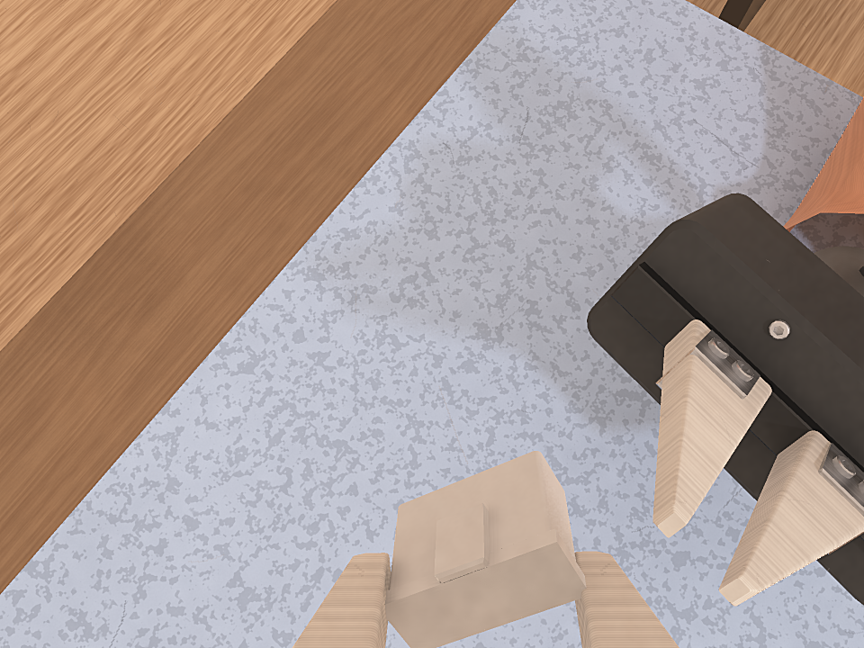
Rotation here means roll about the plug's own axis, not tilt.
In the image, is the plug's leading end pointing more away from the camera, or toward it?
away

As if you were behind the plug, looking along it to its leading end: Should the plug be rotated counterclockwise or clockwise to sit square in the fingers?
clockwise
